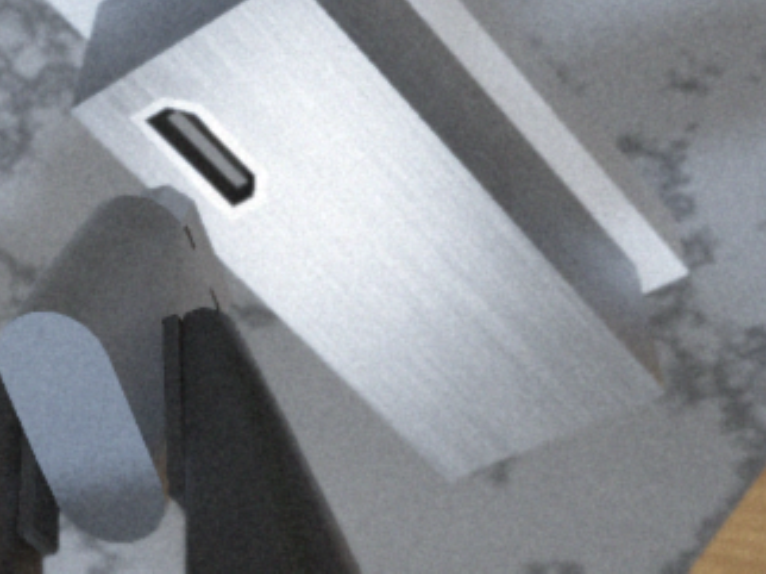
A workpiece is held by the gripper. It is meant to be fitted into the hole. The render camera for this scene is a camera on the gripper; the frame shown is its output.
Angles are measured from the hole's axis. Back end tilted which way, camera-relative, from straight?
Toward the camera.

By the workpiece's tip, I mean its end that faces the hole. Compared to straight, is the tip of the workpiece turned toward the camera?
No

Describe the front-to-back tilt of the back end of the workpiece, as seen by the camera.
Leaning toward the camera

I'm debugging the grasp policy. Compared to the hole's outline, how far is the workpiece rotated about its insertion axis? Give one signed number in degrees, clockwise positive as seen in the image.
15°

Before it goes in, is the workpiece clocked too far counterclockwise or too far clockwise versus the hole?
clockwise

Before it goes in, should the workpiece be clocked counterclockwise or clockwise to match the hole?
counterclockwise

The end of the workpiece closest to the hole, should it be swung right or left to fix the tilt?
It should be swung left.

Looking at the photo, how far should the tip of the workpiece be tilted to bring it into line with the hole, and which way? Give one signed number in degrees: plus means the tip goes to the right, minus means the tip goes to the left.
-13°

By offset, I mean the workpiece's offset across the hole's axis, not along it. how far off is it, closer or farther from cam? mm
closer, 3 mm

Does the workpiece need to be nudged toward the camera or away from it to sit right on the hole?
Away from it

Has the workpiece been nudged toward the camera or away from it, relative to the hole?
Toward it
